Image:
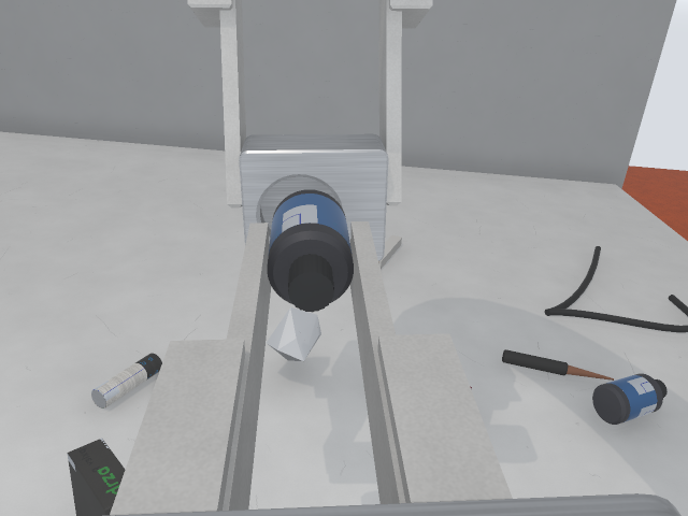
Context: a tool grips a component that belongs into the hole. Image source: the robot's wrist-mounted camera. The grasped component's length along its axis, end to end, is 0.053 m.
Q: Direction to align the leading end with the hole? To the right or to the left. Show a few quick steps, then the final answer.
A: Leading end at (309, 222), hole at (299, 216)
Gap along the axis ≈ 10.9 mm
Pushed straight in, it lands at (309, 211)
Its miss has a component of 9.3 px to the right
Scale that way ≈ 2.55 px/mm
Offset = 9.3 / 2.55 = 3.6 mm
=> Left
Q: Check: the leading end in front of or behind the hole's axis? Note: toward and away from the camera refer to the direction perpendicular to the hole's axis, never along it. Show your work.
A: Leading end at (309, 222), hole at (299, 216)
Gap along the axis ≈ 10.9 mm
Pushed straight in, it lands at (309, 211)
Its miss has a component of 4.6 px toward the viewer
Scale that way ≈ 2.35 px/mm
Offset = 4.6 / 2.35 = 2.0 mm
=> In front
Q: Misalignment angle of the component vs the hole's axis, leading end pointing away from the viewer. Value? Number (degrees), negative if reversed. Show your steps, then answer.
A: Leading end at (309, 222)
50 mm back along its center line: (311, 287)
If it were straight, that would be at (310, 288)
The difference has a component of 0.6 px toward the viewer
At about 2.88 px/mm, that's 0.6 / 2.88 = 0.2 mm
Its rear end leans asin(0.2 / 50) = 0° that way
=> 0
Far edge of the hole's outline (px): (299, 251)
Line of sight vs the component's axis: 23°
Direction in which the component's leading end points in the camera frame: [-0.06, -0.45, 0.89]
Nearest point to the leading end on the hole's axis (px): (299, 227)
